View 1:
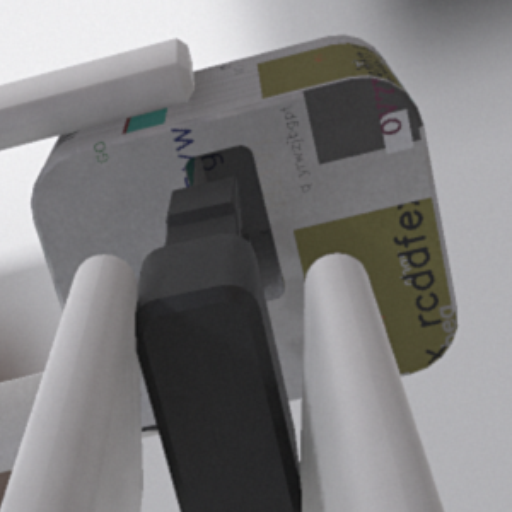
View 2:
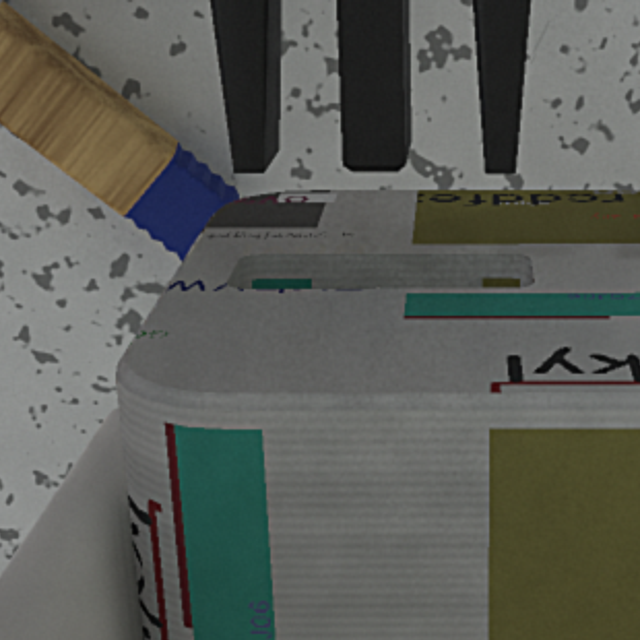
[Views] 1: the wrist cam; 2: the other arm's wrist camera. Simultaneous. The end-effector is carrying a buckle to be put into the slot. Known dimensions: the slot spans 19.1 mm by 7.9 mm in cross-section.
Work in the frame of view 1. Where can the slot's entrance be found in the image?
(236, 229)

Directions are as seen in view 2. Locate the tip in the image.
(378, 161)

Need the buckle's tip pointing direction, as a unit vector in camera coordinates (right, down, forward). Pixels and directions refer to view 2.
[0.00, 0.91, 0.42]

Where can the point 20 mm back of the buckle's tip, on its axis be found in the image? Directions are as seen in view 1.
(220, 322)

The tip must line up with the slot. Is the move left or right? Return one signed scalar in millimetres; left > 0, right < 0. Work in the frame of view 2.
-0.1

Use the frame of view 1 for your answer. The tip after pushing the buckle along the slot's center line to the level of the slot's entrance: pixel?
(220, 233)

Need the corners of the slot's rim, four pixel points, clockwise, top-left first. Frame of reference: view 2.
(241, 254), (529, 253), (535, 288), (223, 288)

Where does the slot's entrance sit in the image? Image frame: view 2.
(382, 270)

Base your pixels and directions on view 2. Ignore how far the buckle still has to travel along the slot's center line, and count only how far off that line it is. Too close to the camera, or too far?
Too close.

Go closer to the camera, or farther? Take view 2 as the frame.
Farther.

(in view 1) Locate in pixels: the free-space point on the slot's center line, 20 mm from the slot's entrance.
(238, 290)

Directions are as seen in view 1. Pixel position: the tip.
(220, 254)

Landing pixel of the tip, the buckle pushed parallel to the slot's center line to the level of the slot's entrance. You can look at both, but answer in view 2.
(381, 279)

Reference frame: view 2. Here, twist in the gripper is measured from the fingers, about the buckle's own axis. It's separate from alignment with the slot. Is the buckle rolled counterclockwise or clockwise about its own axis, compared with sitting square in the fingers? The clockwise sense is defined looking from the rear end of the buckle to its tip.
Counterclockwise

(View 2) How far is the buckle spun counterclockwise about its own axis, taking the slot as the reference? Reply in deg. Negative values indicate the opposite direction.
-1

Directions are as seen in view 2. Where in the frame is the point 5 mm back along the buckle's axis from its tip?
(376, 76)

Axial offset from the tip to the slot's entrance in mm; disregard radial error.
7.3 mm
